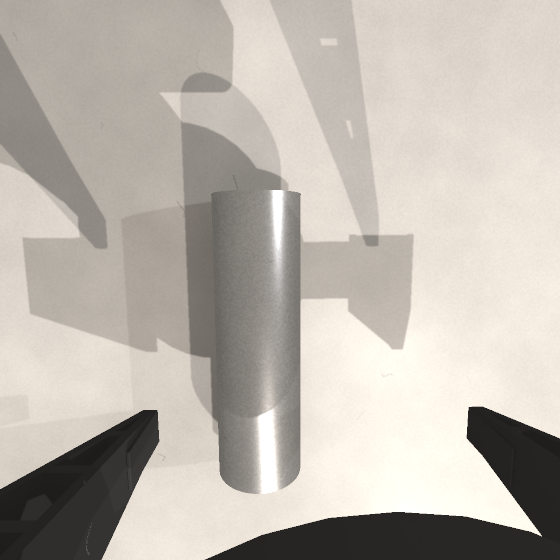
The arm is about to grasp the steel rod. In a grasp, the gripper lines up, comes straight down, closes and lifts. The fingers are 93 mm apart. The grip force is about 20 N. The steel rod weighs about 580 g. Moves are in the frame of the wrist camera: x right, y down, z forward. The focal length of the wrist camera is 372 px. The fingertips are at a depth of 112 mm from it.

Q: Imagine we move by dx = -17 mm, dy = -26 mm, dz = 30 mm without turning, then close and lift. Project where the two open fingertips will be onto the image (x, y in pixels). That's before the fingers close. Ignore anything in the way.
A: (140, 328) and (384, 325)

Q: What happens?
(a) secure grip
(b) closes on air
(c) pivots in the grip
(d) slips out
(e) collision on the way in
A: a
